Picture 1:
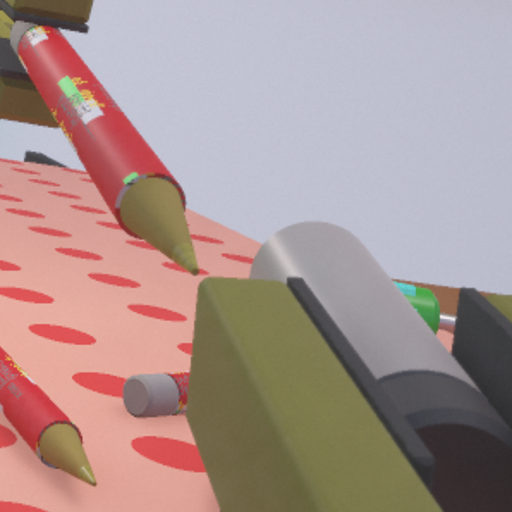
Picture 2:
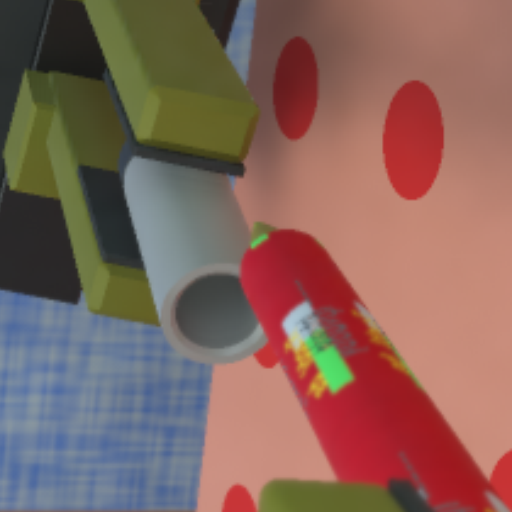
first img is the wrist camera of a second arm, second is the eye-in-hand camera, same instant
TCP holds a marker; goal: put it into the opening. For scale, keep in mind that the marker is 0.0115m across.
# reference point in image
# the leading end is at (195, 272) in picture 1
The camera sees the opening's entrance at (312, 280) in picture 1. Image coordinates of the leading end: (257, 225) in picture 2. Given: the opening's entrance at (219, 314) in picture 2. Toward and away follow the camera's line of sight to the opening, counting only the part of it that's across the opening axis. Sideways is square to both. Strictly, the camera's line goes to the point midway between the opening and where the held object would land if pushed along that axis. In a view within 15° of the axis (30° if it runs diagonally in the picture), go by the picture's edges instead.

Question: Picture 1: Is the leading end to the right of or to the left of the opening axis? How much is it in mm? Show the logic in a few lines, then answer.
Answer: Leading end at (195, 272), opening at (312, 280)
Gap along the axis ≈ 1.2 mm
Pushed straight in, it lands at (196, 275)
Its miss has a component of 101.3 px to the left
Scale that way ≈ 7.34 px/mm
Offset = 101.3 / 7.34 = 13.8 mm
=> Left, 13.8 mm

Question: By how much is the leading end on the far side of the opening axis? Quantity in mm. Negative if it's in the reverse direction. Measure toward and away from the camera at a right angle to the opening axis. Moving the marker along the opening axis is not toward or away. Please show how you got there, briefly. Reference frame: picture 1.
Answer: Picture 1: leading end at (195, 272), opening at (312, 280)
Picture 2: leading end at (257, 225), opening at (219, 314)
Let g be the gap along the axis, d the offset away from picture 1's camera, and s the offset to the right in picture 1
s ≈ -13.8 mm
In picture 1 it looks 8.3 mm out along the axis: 0.42 g - 0.91 d - 0.08 s = 8.3
In picture 2 it looks -10.4 mm out along the axis: 0.52 g + 0.76 d + 0.39 s = -10.4
Solving: g = 1.1 mm, d = -7.4 mm
=> -7.4

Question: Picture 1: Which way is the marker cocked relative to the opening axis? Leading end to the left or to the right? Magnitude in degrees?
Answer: Right, 7°

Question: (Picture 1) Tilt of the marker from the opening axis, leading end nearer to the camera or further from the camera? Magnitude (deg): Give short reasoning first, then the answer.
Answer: Leading end at (195, 272)
50 mm back along its center line: (108, 145)
If it were straight, that would be at (156, 169)
The difference has a component of 44.5 px nearer to the camera
At about 5.42 px/mm, that's 44.5 / 5.42 = 8.2 mm
Its back end leans asin(8.2 / 50) = 9° that way, so its leading end points further from the camera
=> Further, 9°

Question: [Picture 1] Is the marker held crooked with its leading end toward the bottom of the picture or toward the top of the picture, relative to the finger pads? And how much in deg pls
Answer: Down, 3°
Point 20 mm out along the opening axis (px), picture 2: (245, 388)
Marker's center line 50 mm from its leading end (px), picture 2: (328, 343)
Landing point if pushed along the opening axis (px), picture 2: (255, 221)
